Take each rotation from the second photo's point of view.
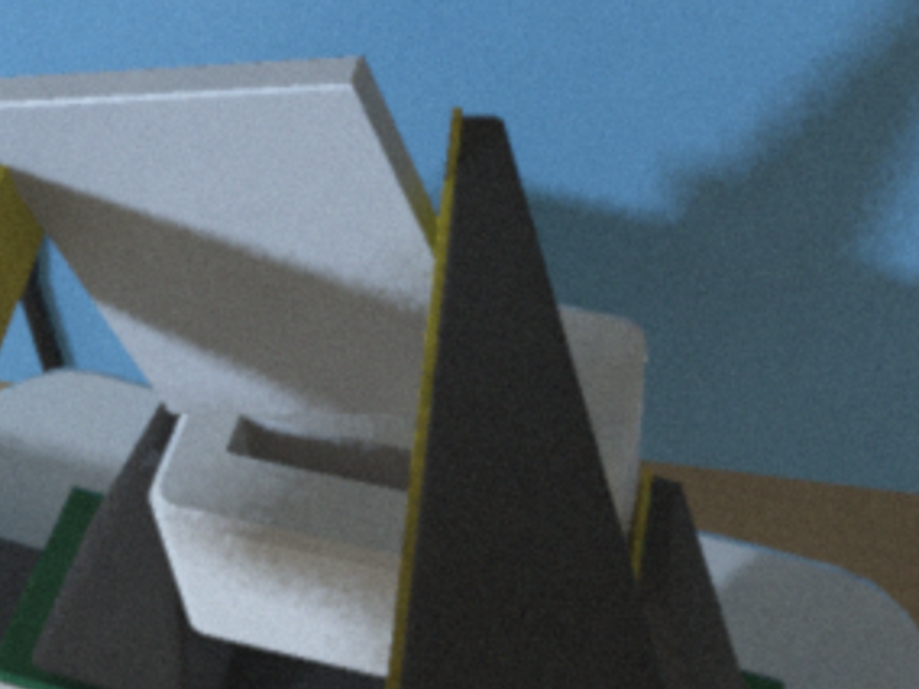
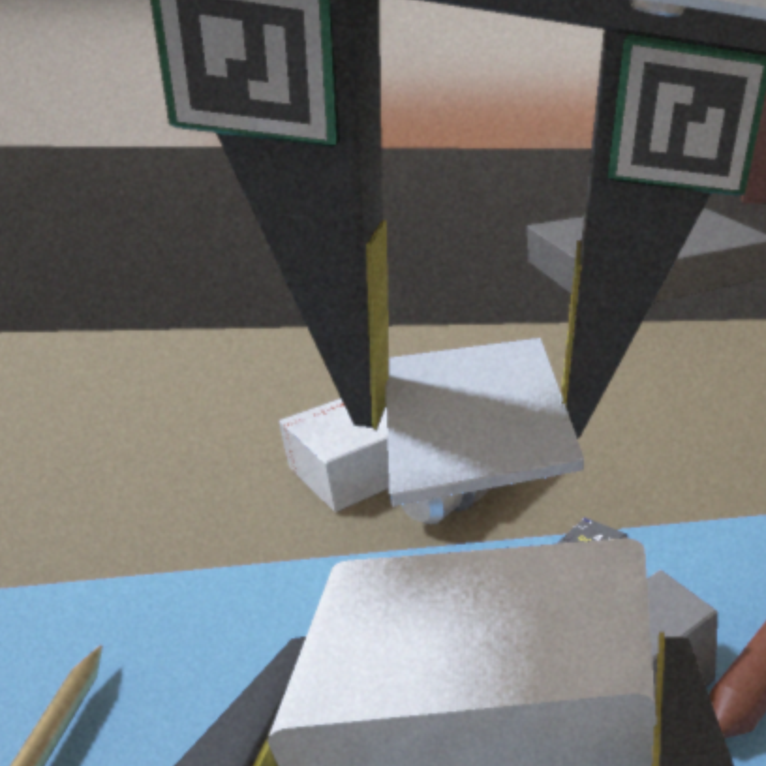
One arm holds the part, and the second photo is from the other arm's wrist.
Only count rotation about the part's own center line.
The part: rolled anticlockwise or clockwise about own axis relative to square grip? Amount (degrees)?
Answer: anticlockwise, 7°

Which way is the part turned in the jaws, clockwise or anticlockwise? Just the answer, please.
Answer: anticlockwise
